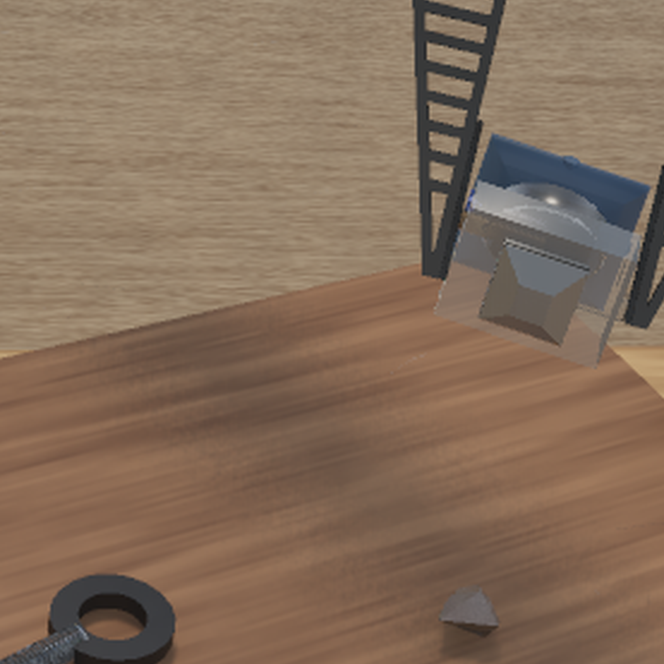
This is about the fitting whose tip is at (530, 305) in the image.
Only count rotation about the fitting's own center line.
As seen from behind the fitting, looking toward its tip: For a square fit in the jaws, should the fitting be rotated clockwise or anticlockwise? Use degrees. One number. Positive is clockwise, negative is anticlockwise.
6

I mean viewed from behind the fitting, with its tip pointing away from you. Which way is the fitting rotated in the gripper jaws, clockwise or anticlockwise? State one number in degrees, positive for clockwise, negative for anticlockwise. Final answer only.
-6

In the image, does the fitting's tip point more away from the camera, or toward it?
toward
